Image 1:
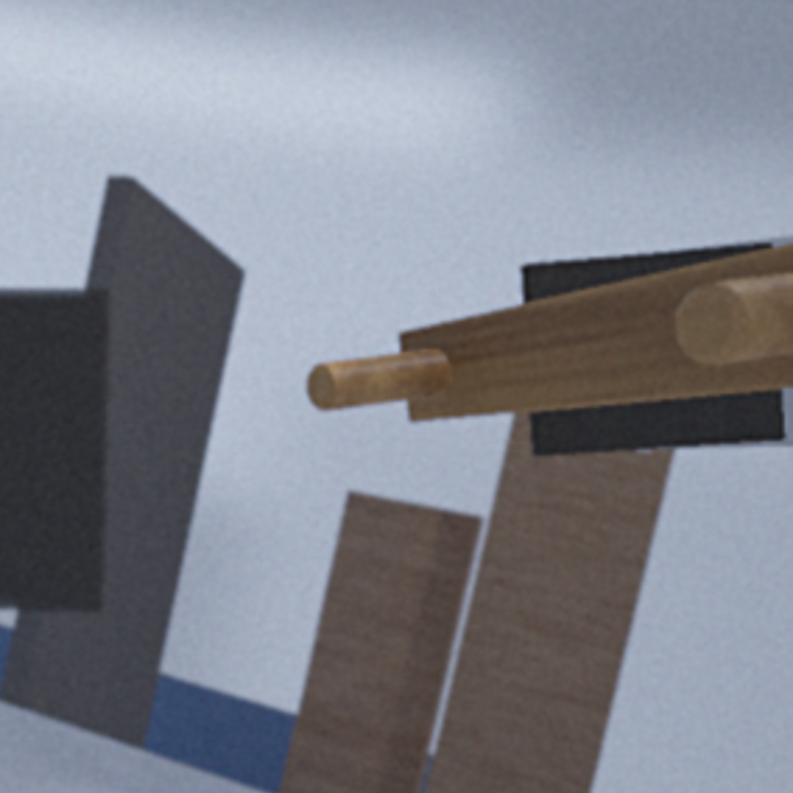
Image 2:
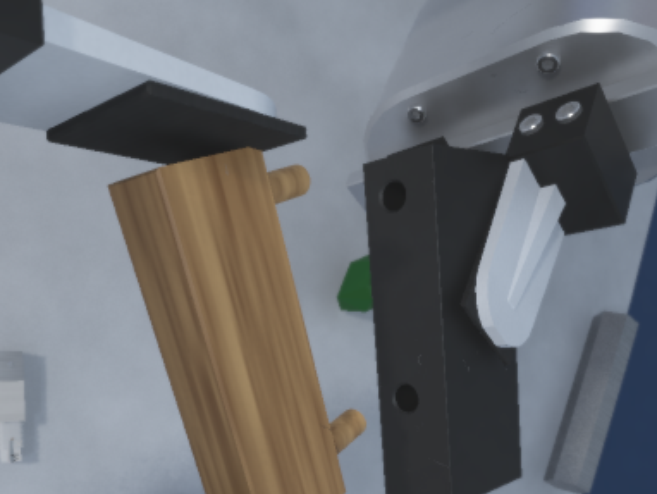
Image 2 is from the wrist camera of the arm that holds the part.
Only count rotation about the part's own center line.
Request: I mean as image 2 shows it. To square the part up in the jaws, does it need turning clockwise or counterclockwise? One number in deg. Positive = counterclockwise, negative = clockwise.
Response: -2

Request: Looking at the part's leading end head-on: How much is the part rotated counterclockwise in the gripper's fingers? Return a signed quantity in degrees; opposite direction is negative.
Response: -2

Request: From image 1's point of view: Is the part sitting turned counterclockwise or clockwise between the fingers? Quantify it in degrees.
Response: clockwise, 2°
